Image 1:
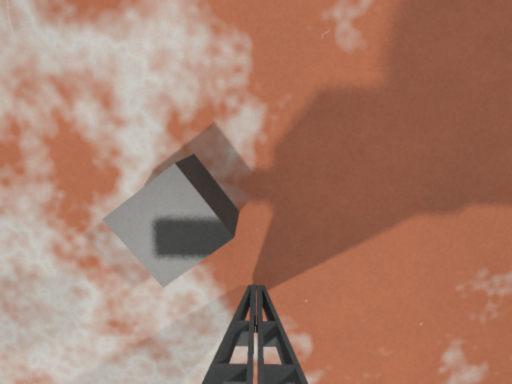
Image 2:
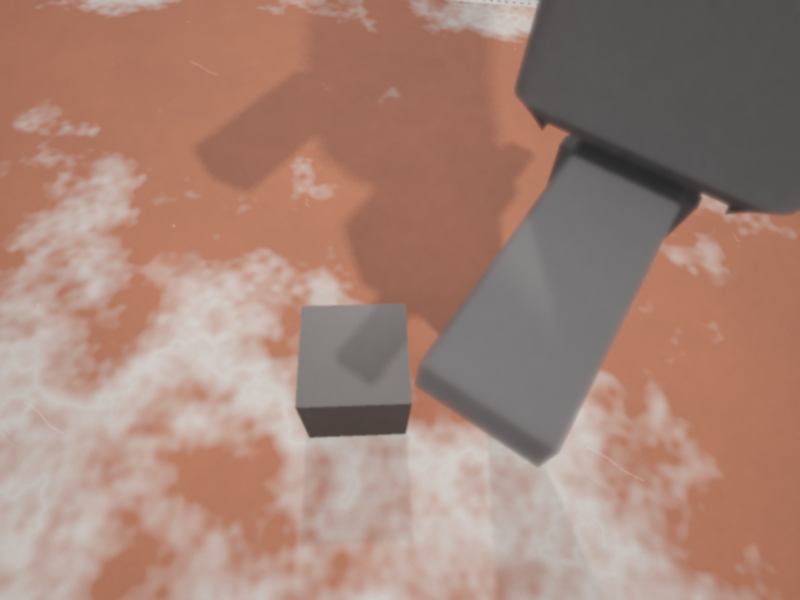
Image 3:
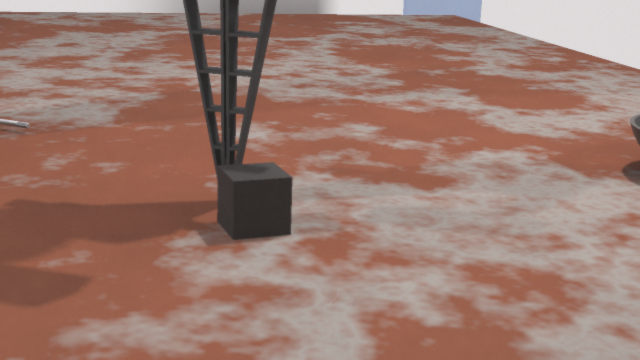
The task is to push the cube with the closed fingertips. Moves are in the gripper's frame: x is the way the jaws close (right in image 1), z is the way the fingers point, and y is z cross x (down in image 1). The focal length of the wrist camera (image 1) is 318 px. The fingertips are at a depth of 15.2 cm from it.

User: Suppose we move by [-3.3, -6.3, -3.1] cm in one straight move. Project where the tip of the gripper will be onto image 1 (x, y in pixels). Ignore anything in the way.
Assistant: [160, 170]

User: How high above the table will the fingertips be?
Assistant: 3.7 cm

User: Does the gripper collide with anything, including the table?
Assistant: Yes
